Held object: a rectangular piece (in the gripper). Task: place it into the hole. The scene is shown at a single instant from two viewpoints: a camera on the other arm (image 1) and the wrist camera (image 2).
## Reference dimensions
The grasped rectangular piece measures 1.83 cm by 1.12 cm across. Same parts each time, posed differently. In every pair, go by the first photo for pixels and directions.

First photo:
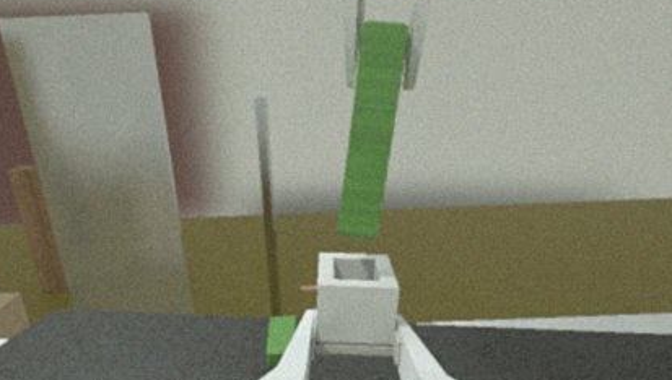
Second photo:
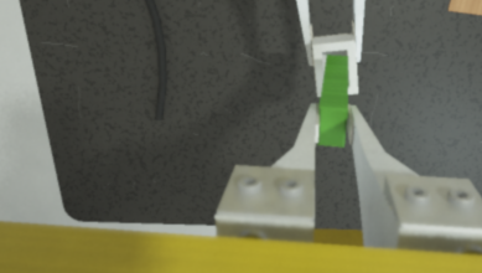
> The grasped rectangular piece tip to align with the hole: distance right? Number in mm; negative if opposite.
0
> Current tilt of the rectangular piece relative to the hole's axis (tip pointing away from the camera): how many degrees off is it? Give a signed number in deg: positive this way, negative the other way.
-9
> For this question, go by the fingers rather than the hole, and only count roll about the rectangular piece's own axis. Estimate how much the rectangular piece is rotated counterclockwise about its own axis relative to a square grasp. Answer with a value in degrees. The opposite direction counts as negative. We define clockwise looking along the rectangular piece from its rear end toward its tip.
0
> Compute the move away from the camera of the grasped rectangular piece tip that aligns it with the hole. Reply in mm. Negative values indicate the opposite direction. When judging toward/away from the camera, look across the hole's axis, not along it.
2
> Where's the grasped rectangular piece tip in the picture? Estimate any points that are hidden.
[358, 234]

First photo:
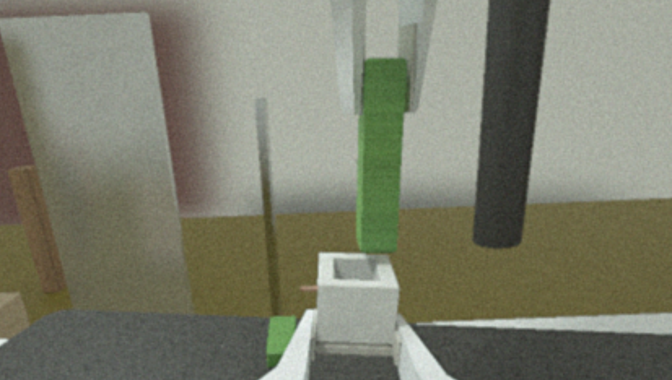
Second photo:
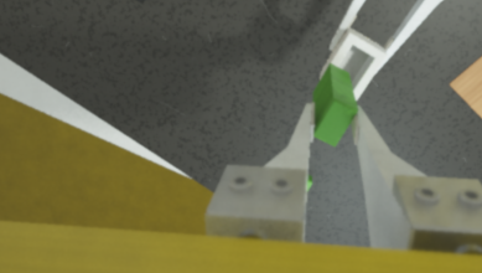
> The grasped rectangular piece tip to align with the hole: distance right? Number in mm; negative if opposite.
-6
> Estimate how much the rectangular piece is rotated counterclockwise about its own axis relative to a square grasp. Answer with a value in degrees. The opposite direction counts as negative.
-26
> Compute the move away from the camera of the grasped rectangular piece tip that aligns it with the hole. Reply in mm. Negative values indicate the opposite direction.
-12
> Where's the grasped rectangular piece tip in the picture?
[375, 245]

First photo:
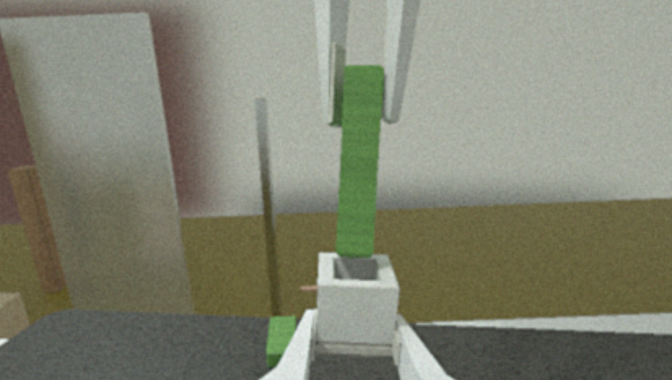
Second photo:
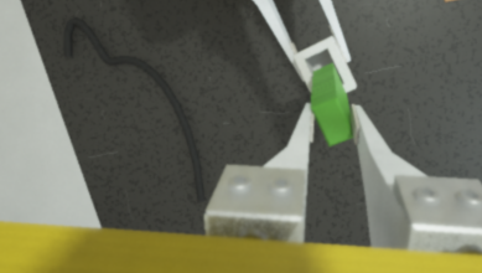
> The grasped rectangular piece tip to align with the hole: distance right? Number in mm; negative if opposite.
1
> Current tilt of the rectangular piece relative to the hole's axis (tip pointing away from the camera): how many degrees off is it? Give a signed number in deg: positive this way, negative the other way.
-14
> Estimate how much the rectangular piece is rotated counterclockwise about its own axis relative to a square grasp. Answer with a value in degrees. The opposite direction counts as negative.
27
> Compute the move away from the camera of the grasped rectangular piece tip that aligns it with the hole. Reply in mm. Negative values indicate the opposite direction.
-6
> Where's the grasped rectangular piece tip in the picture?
[353, 255]

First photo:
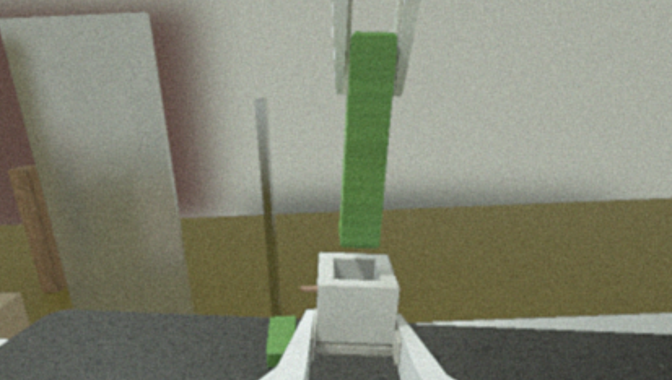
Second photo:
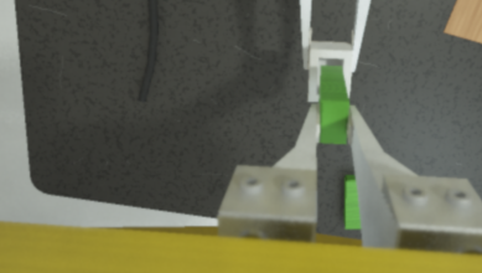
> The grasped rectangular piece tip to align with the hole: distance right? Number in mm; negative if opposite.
0
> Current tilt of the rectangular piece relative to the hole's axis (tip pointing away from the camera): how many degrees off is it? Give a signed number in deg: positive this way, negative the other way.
0
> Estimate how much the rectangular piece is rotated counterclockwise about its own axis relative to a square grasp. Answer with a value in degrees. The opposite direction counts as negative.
0
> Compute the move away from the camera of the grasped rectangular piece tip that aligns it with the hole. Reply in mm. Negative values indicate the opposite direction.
0
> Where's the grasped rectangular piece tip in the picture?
[358, 240]

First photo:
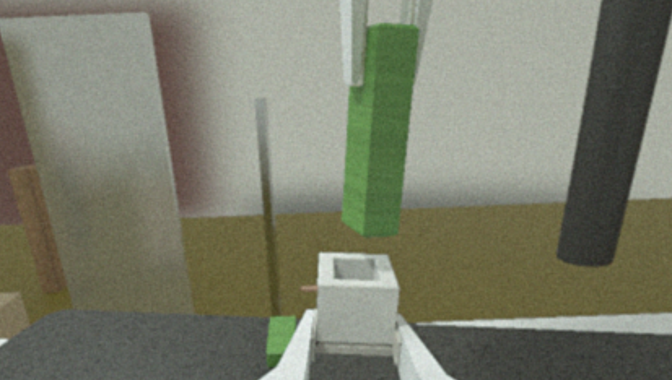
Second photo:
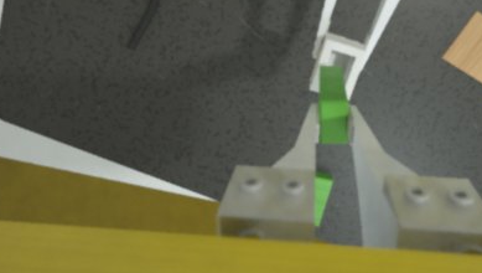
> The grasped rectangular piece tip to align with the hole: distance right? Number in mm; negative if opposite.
-3
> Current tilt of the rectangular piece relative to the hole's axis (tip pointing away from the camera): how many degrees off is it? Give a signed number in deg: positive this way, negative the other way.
0
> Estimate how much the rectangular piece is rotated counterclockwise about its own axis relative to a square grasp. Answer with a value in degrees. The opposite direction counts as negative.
3
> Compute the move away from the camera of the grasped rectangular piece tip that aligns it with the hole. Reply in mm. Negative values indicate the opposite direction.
-4
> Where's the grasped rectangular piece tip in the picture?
[368, 229]
